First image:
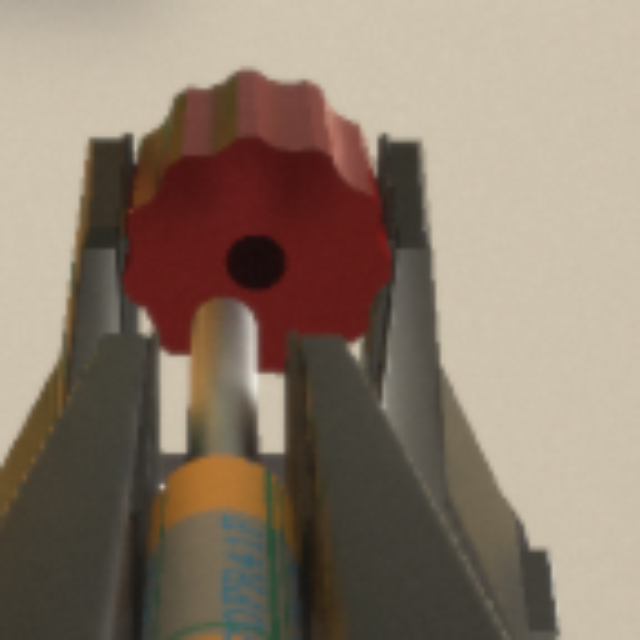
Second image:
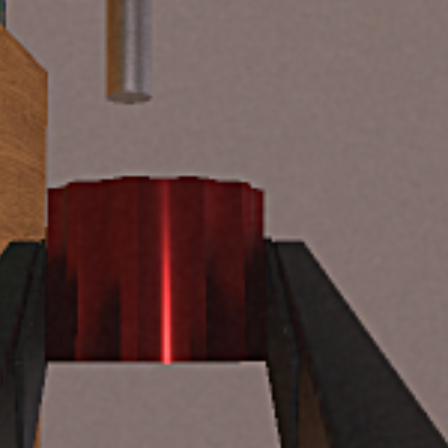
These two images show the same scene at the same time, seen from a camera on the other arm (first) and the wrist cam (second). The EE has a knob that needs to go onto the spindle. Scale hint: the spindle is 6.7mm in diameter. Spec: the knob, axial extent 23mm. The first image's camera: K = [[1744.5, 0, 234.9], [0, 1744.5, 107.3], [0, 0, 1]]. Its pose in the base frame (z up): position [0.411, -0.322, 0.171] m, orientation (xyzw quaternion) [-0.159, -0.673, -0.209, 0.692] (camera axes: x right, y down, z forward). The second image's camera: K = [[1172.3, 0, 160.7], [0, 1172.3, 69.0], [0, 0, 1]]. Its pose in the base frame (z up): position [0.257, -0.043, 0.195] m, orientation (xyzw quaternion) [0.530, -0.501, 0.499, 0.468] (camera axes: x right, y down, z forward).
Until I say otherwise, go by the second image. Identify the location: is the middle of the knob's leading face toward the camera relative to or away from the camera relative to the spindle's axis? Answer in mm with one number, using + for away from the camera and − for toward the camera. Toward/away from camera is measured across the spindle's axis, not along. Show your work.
The second image: leading end at [154, 192], spindle at [128, 97]
The first image: leading end at [256, 262], spindle at [223, 326]
Let g be the gap along the axis, d the offset away from the second image's camera, and s the offset to the right in the second image
s ≈ 3.7 mm
In the second image it looks 13.4 mm out along the axis: 0.97 g + 0.26 d = 13.4
In the first image it looks 7.1 mm out along the axis: 0.41 g + 0.91 d + 0.01 s = 7.1
Solving: g = 13.3 mm, d = 1.7 mm
Answer: 1.7
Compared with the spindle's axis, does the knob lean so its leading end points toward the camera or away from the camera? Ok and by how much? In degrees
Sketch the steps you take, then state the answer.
If it were straight, the knob would be seen about 80° from end-on
It's seen about 82° from end-on
Its tail end leans 82 - 80 = 2° away from the camera, so its leading end points toward the camera
Answer: 2 degrees toward
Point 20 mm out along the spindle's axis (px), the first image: [223, 255]
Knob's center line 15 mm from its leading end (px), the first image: [254, 210]
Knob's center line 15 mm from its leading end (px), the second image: [155, 300]
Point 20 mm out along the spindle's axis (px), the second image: [128, 237]
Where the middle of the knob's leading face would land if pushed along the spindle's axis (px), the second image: [154, 101]
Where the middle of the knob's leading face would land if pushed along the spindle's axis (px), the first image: [258, 310]
